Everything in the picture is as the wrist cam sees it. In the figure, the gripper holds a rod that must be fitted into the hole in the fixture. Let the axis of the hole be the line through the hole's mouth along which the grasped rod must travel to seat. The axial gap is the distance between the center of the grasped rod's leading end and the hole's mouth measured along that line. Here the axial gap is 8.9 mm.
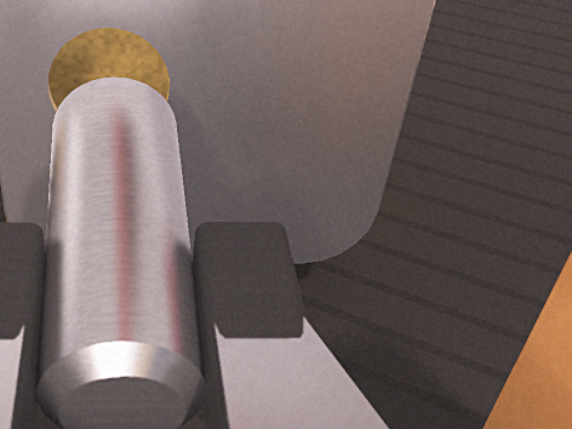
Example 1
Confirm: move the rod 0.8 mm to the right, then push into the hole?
No. That move goes the wrong way. Tilt the rod's back end 5° nearer to the camera, pivoting on its tip. Shift the rod 0.8 mm to the left. Then guide it straight in.

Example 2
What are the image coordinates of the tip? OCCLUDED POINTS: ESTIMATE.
(114, 122)

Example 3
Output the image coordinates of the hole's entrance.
(108, 87)

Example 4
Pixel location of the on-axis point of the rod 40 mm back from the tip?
(121, 376)

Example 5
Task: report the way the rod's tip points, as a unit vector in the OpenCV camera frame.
[-0.04, -0.76, 0.65]

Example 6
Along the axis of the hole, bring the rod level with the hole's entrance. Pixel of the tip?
(114, 89)

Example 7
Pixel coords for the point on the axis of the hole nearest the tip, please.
(108, 121)
